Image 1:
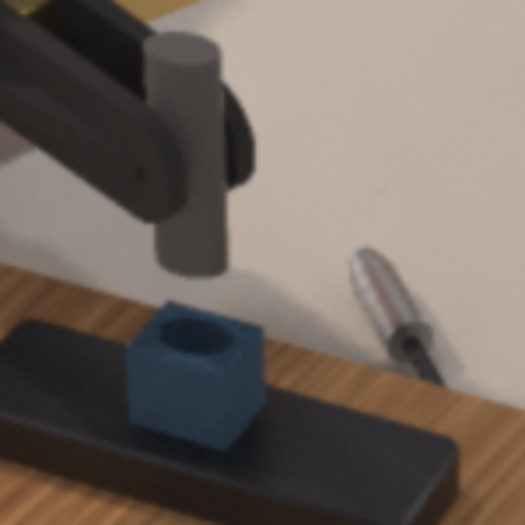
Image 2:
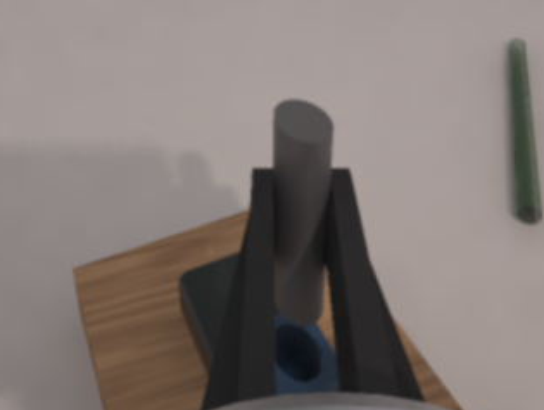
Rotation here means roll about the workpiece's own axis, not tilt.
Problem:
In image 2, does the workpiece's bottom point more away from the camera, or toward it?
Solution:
away

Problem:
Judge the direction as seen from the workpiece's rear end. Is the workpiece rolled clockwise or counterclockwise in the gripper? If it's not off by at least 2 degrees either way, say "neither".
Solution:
counterclockwise

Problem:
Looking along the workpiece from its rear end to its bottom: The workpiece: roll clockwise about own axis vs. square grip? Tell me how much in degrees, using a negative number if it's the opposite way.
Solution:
-25

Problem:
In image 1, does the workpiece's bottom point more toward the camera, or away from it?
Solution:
away
